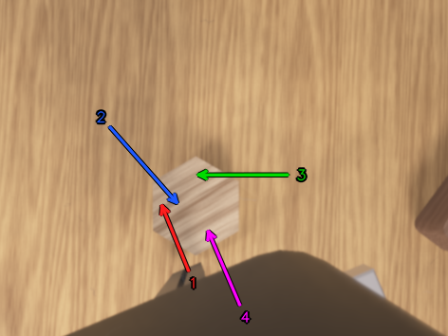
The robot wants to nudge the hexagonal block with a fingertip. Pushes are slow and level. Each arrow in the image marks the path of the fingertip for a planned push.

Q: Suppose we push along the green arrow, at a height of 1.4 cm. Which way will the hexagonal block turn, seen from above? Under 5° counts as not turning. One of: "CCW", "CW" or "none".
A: CCW
